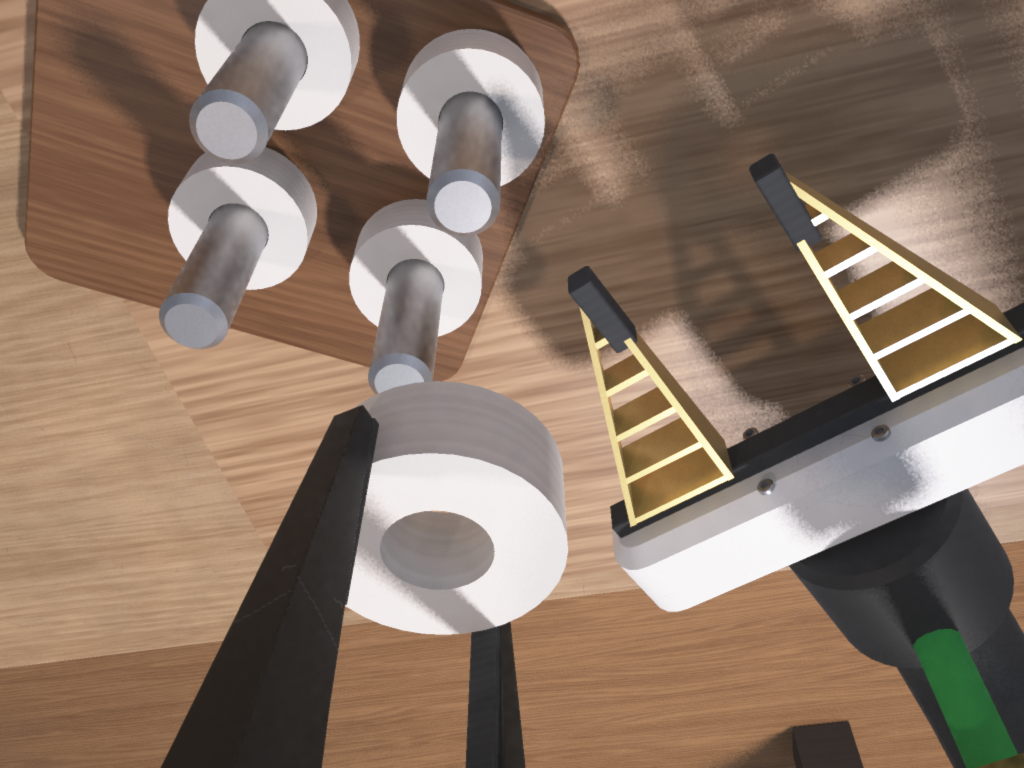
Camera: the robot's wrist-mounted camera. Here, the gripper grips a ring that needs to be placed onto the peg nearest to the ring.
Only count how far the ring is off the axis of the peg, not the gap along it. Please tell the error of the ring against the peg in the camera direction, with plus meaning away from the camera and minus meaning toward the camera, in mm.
+10.5 mm

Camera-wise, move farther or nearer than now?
Nearer

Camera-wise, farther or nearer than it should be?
Farther

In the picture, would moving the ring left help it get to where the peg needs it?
Yes
